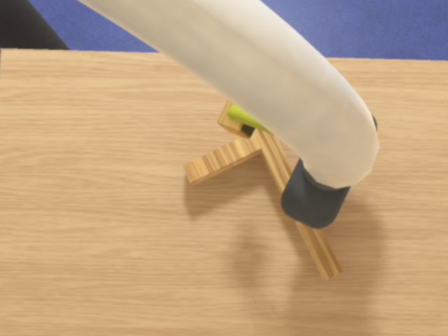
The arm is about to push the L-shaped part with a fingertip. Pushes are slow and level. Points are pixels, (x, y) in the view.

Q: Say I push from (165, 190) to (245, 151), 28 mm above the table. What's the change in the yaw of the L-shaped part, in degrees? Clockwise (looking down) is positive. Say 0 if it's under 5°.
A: 24
